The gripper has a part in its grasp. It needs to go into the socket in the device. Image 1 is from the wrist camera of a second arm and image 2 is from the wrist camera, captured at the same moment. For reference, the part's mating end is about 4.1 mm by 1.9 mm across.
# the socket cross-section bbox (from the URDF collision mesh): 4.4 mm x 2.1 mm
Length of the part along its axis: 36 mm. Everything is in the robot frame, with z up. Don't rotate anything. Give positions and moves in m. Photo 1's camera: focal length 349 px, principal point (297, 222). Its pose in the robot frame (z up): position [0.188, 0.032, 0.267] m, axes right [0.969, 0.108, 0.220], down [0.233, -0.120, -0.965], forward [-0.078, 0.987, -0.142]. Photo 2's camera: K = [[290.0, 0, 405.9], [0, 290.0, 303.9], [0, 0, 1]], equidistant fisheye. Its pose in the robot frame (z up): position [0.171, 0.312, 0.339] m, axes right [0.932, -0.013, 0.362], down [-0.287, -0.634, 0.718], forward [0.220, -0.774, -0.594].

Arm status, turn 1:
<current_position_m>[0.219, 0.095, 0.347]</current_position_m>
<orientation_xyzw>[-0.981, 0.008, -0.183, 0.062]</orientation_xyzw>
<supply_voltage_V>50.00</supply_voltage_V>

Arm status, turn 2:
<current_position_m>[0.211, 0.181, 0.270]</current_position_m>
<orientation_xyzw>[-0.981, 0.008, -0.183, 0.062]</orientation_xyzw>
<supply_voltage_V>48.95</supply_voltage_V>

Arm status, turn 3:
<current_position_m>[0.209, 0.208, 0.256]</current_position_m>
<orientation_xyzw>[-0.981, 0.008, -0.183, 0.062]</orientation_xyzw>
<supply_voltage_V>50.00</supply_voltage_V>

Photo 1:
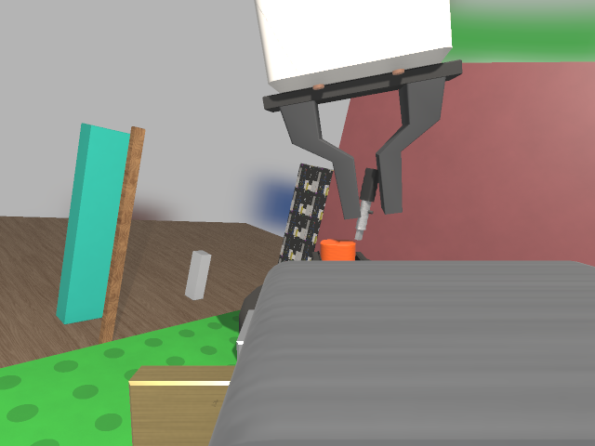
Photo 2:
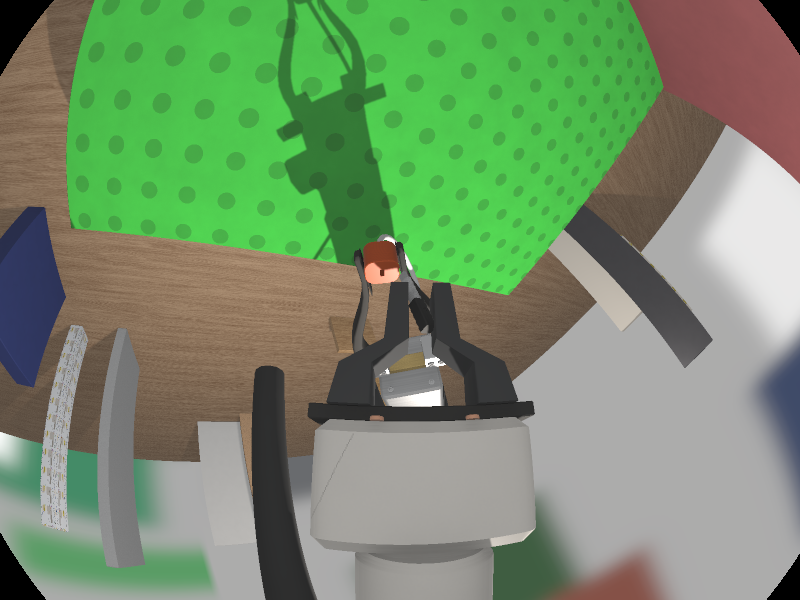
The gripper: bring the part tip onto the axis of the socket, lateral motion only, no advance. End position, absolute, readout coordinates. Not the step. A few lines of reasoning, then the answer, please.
Now at [0.209, 0.208, 0.256]
Move by [-0.010, 0.001, -0.002]
x: 0.209 - 0.010 = 0.199
y: 0.208 + 0.001 = 0.209
z: 0.256 - 0.002 = 0.254
Answer: [0.199, 0.209, 0.254]
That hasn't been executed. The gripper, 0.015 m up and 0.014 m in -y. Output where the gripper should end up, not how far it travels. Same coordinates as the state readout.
[0.209, 0.194, 0.271]
